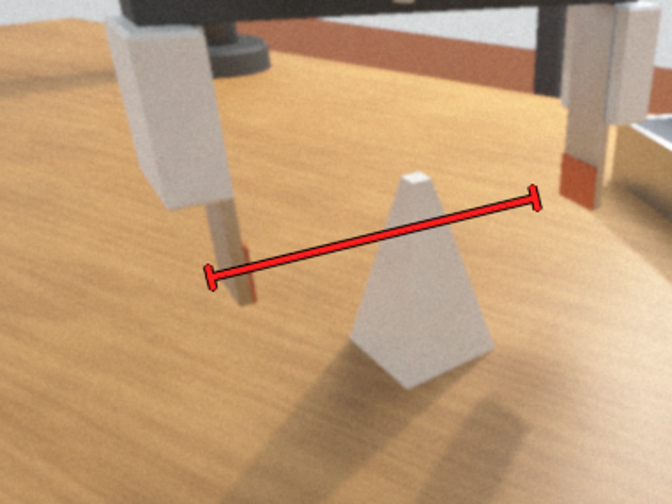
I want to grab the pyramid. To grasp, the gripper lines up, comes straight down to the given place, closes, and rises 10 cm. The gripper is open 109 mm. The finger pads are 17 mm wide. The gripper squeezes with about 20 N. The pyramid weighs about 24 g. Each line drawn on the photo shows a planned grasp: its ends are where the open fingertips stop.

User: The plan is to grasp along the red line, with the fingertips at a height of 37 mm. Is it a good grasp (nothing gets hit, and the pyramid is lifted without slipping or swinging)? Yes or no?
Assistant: Yes
